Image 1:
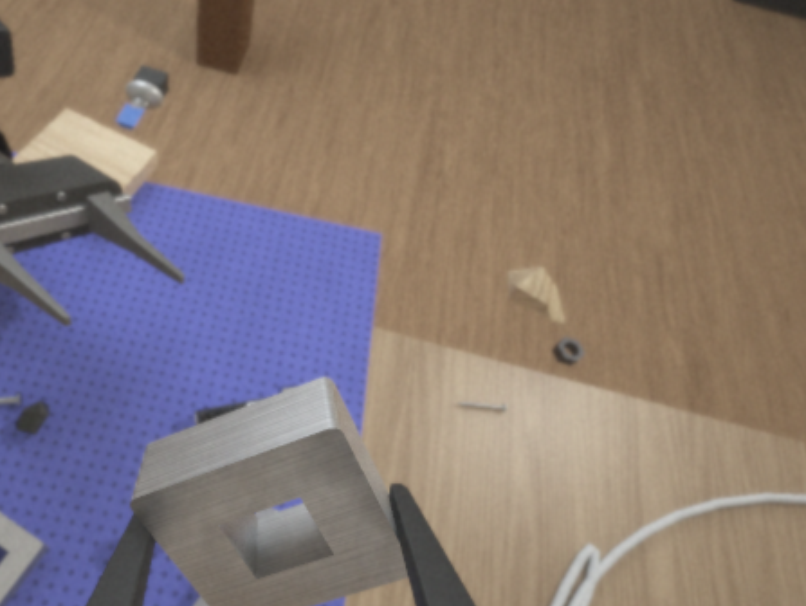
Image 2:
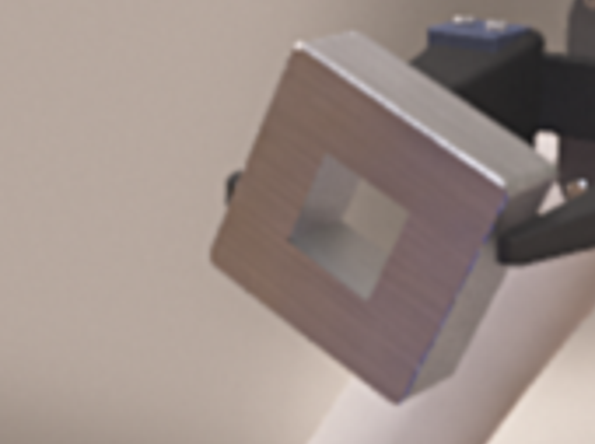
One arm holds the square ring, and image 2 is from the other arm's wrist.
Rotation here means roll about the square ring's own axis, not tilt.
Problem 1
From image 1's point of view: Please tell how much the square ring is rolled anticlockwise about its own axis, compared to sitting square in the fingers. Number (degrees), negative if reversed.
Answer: 24

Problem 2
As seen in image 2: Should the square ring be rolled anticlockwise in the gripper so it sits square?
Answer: yes

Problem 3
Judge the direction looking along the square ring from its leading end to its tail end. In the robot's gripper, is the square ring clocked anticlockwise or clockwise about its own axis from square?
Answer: clockwise
